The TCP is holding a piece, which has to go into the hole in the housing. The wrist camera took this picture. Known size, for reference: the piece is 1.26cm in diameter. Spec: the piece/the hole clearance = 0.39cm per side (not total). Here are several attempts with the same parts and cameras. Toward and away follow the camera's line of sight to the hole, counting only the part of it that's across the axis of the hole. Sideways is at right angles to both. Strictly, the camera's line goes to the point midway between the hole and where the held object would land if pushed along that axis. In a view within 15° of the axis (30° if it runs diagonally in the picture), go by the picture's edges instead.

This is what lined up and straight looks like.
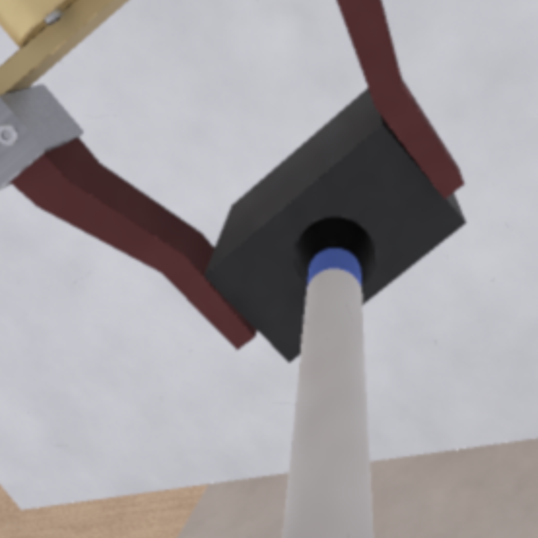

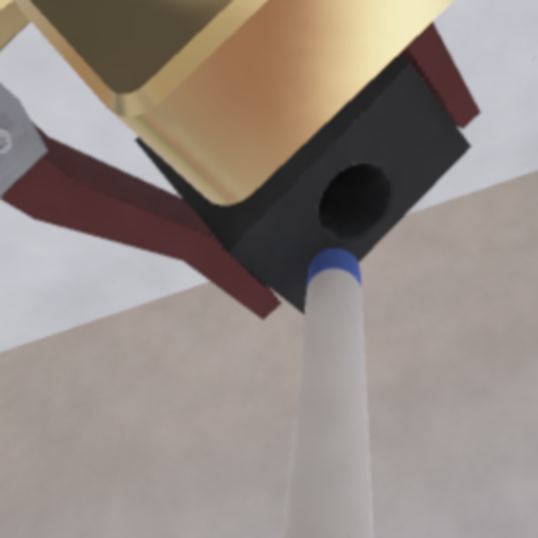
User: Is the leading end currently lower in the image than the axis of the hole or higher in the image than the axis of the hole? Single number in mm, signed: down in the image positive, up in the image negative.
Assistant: 15.7
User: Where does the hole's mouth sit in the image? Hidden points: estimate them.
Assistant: (356,202)
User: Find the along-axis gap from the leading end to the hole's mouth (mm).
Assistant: 4.9

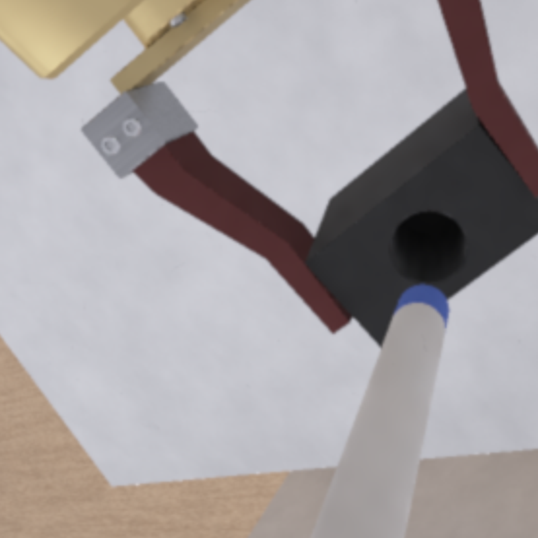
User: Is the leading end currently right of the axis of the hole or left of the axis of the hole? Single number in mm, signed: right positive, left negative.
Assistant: -0.7
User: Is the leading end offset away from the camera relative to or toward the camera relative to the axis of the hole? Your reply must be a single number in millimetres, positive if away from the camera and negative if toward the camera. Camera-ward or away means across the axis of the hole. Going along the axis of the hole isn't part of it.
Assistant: 6.3
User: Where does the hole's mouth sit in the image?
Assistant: (428,248)
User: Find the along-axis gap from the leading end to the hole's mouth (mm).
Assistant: 26.6

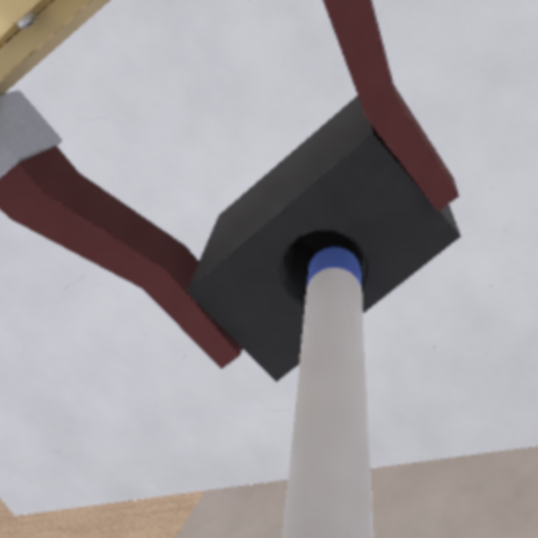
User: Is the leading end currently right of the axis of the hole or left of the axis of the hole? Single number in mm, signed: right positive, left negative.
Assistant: 2.7
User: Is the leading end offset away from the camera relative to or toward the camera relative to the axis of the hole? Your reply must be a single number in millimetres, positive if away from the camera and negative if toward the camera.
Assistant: -0.2
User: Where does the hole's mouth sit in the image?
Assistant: (323,270)
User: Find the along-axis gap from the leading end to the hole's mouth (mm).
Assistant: 0.2

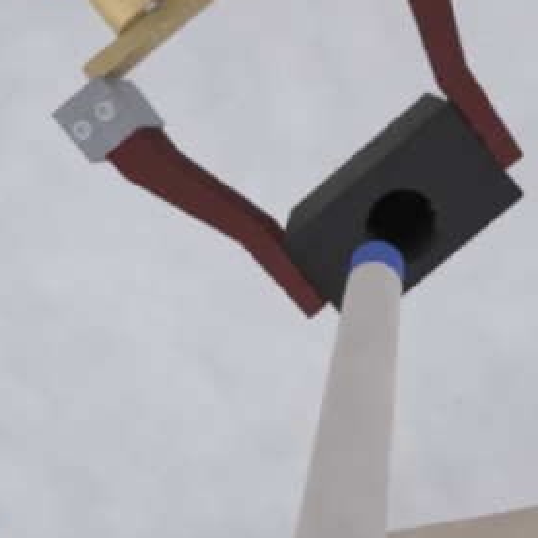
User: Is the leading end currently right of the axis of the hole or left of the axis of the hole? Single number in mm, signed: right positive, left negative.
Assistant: -8.2
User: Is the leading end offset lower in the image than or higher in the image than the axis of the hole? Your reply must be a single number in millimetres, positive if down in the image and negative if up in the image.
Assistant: 3.7
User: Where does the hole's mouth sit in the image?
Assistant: (403,226)
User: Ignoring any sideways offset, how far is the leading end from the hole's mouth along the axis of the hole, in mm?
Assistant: Can't tell exactly when looking along the axis: about 17 to 43 mm. A side view would settle it.

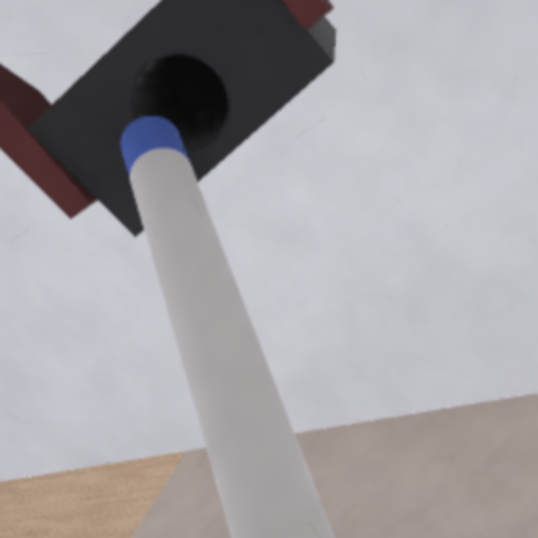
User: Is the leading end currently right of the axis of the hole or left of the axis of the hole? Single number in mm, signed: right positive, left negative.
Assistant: -6.8
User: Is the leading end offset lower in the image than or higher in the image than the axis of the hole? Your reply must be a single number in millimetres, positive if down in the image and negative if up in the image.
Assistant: 7.6
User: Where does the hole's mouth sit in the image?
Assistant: (180,103)
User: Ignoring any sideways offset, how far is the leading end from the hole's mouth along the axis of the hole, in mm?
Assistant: Can't tell exactly when looking along the axis: about 0 to 13 mm. A side view would settle it.

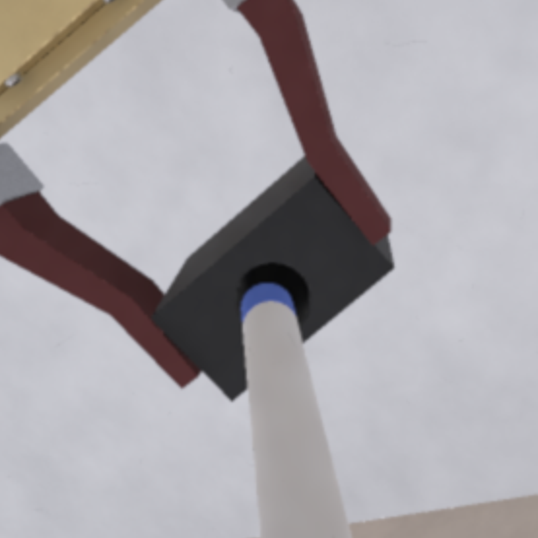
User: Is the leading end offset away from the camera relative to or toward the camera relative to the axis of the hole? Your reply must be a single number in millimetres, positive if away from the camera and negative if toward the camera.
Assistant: -5.9
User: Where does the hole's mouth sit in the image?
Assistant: (273,298)
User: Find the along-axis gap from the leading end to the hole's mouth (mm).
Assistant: 24.6

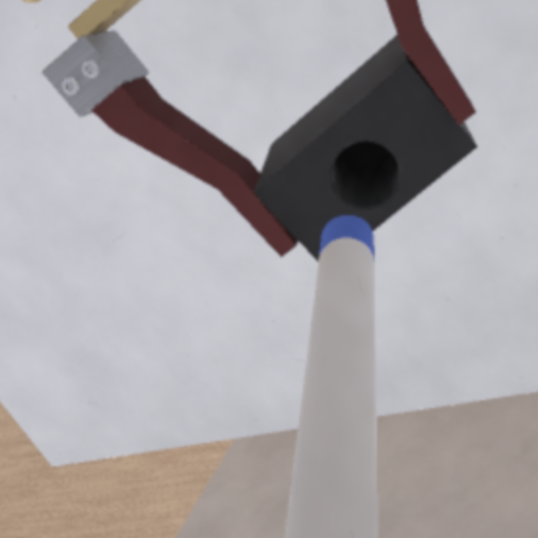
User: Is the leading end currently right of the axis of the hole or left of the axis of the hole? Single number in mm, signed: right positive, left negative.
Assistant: -4.8
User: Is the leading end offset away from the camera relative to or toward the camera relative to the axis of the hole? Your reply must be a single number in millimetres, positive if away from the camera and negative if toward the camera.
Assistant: -0.6
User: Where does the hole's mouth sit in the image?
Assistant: (365,175)
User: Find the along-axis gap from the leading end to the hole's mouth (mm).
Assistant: 58.9
